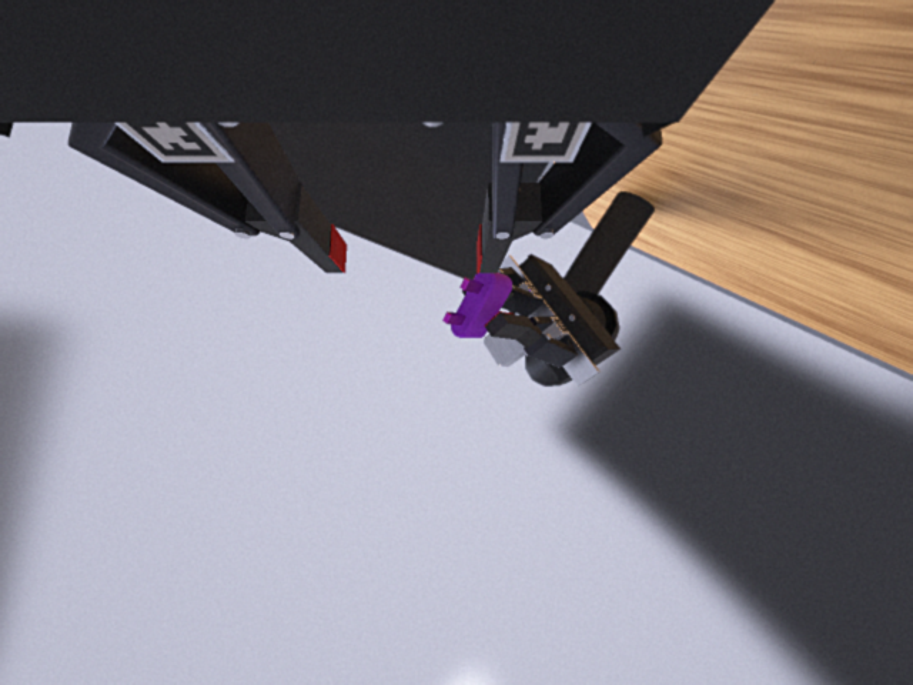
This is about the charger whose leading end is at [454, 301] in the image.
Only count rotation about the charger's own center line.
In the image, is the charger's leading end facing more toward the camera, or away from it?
toward
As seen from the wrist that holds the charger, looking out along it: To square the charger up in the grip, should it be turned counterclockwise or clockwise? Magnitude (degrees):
counterclockwise, 19°
